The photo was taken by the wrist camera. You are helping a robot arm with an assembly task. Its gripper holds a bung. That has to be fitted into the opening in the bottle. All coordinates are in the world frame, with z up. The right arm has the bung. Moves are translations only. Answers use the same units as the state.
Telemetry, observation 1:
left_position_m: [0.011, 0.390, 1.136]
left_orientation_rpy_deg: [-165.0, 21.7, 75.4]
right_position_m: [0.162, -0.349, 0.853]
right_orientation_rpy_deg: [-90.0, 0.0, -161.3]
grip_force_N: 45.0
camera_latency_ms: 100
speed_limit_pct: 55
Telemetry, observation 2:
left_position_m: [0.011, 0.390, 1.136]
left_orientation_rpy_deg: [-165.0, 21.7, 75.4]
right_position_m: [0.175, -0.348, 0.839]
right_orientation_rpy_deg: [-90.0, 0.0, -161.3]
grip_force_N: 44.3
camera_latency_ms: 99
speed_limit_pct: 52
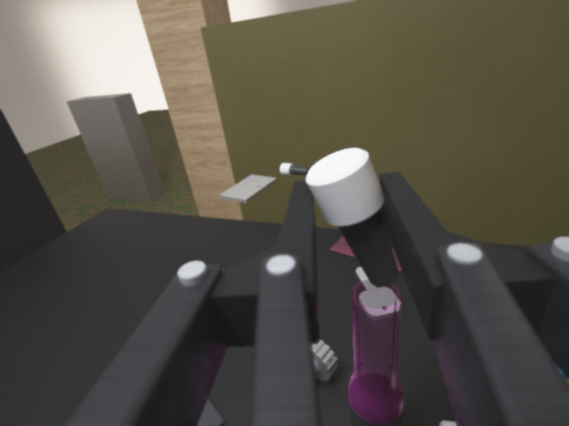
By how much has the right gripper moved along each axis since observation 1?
[0.013, 0.001, -0.014]
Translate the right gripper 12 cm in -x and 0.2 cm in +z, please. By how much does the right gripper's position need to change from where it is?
[-0.120, 0.000, 0.002]
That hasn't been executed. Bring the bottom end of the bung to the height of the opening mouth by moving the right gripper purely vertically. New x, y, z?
[0.175, -0.348, 0.830]
